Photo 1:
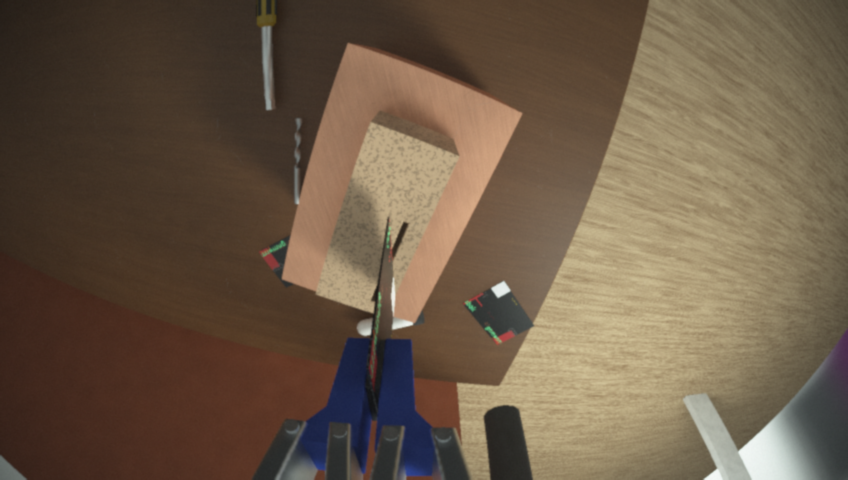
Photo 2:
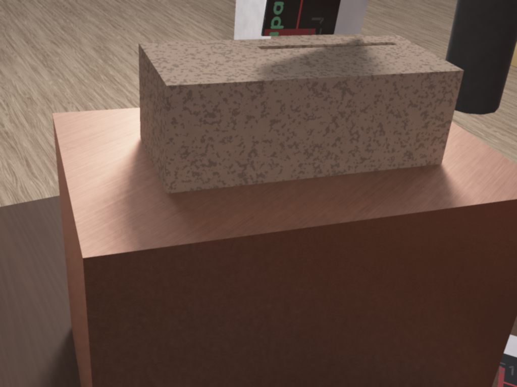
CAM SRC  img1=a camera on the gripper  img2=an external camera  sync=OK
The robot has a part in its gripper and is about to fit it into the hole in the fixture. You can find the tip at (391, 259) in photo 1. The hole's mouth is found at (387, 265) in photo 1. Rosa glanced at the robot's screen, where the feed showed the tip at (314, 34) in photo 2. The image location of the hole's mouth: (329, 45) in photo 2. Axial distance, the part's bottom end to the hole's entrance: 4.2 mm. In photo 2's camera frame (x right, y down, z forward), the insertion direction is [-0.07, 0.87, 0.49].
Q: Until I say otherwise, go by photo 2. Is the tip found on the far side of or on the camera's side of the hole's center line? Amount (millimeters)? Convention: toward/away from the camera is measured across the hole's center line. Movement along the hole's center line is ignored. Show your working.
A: Photo 2: tip at (314, 34), hole at (329, 45)
Photo 1: tip at (391, 259), hole at (387, 265)
Let g be the gap along the axis, d the offset away from photo 2's camera, and s the offset to the right in photo 2
s ≈ -6.2 mm
In photo 2 it looks 3.2 mm out along the axis: 0.96 g + 0.27 d = 3.2
In photo 1 it looks 1.5 mm across the axis (right is positive): 0.78 d - 0.62 s = 1.5
Solving: g = 4.2 mm, d = -3.0 mm
Final answer: camera's side, 3.0 mm

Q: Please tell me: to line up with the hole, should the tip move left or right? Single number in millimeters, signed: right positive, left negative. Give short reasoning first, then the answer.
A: Tip at (314, 34), hole at (329, 45)
Gap along the axis ≈ 4.2 mm
Pushed straight in, it lands at (313, 46)
Its miss has a component of 16.6 px left
Scale that way ≈ 2.66 px/mm
Offset = 16.6 / 2.66 = 6.2 mm
Final answer: 6.2

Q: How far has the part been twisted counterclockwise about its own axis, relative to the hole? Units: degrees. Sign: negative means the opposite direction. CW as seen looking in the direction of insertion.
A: 22

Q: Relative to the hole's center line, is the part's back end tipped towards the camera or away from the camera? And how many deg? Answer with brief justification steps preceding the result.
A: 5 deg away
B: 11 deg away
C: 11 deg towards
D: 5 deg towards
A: If it were straight, the part would be seen about 75° from end-on
It's seen about 80° from end-on
Its back end leans 80 - 75 = 5° away from the camera, so its tip points towards the camera
Final answer: A

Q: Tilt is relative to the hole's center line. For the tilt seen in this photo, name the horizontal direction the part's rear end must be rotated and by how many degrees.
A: Left, 4°

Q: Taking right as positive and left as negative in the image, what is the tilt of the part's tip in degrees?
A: -4°
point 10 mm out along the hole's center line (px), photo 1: (386, 275)
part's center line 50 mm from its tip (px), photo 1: (383, 333)
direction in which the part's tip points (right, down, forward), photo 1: [0.00, -0.58, 0.81]
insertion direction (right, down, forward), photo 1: [0.00, -0.49, 0.87]
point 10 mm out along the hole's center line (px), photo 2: (333, 19)
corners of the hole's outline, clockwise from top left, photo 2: (259, 46), (392, 42), (396, 44), (261, 49)
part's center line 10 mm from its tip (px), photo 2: (319, 7)
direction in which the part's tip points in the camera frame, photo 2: [-0.16, 0.90, 0.42]
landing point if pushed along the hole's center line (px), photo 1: (392, 255)

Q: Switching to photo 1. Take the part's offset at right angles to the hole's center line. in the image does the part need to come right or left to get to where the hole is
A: left
